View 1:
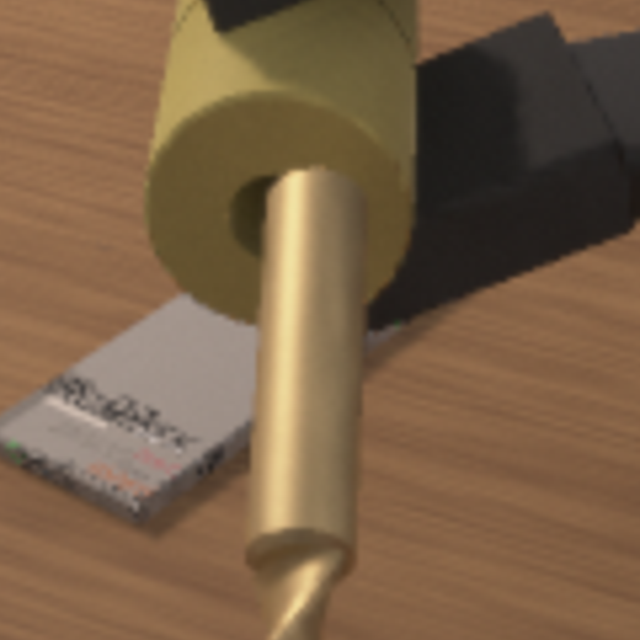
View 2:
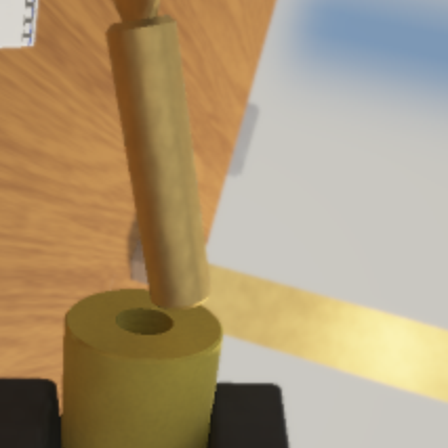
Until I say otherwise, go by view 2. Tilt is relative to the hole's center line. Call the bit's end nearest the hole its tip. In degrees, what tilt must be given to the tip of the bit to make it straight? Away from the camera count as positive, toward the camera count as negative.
+3°
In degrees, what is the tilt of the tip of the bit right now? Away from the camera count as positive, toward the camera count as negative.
-3°
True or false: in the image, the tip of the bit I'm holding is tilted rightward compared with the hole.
True
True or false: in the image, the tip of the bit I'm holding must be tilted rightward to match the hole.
False
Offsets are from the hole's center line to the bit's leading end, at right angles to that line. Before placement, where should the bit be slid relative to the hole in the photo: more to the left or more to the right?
It should be slid more to the left.
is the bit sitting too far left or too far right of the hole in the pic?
too far right
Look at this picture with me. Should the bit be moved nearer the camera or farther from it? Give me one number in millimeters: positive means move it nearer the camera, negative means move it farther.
-4.8 mm
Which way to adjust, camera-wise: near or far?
Far.
